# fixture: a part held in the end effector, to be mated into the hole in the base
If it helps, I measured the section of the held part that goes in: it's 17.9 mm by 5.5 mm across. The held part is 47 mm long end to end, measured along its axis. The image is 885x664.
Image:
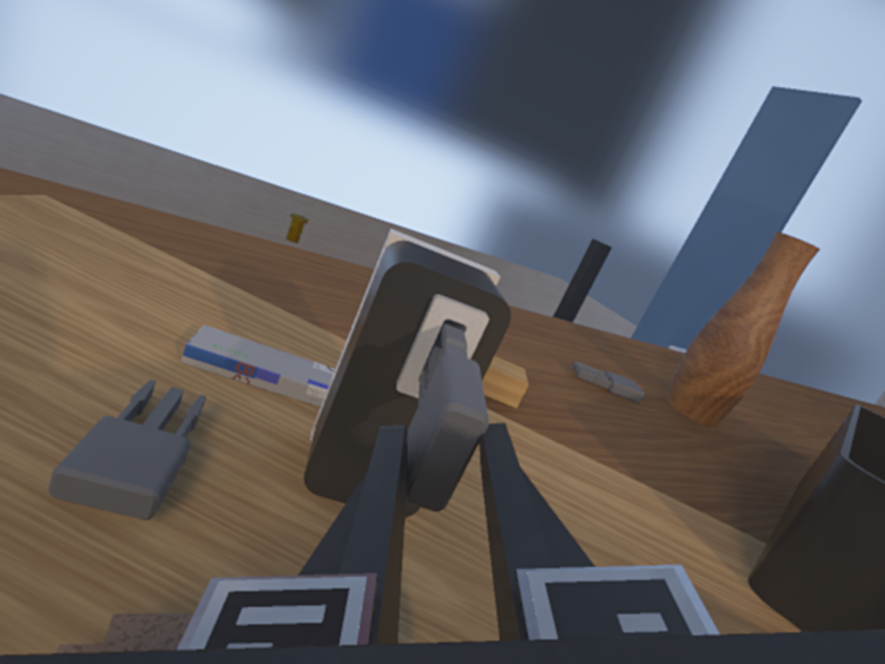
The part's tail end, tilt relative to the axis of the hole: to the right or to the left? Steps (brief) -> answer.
Tip at (441, 355)
30 mm back along its center line: (443, 414)
If it were straight, that would be at (455, 413)
The difference has a component of 11.9 px to the left
At about 4.97 px/mm, that's 11.9 / 4.97 = 2.4 mm
Its tail end leans asin(2.4 / 30) = 5° that way, so its tip points to the right
=> Left
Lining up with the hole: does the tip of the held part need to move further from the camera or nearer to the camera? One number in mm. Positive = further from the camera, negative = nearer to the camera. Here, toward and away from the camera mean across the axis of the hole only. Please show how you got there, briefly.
Tip at (441, 355), hole at (442, 354)
Gap along the axis ≈ 0.6 mm
Pushed straight in, it lands at (441, 354)
Its miss has a component of 0.1 px further from the camera
Scale that way ≈ 3.64 px/mm
Offset = 0.1 / 3.64 = 0.0 mm
=> 0.0
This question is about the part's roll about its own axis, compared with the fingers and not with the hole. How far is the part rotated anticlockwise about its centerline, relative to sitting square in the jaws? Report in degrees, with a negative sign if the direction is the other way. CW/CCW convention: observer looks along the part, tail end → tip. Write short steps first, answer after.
Across its tip, its midline runs from (431, 351) to (451, 359)
Square in the fingers, that would run from (430, 355) to (452, 355)
So it's rolled about 24° clockwise
=> -24
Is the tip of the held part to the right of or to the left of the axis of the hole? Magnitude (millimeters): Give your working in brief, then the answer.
Tip at (441, 355), hole at (442, 354)
Gap along the axis ≈ 0.6 mm
Pushed straight in, it lands at (441, 354)
Its miss has a component of 0.4 px to the left
Scale that way ≈ 3.97 px/mm
Offset = 0.4 / 3.97 = 0.1 mm
=> Left, 0.1 mm
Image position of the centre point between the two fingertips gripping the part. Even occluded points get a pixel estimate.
(443, 439)
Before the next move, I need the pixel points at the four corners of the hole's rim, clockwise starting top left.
(445, 317), (468, 326), (439, 389), (416, 381)
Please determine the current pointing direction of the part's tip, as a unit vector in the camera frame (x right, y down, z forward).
[-0.01, -0.36, 0.93]
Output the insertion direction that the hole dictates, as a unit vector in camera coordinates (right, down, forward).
[-0.09, -0.35, 0.93]
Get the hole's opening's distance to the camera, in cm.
14.1 cm
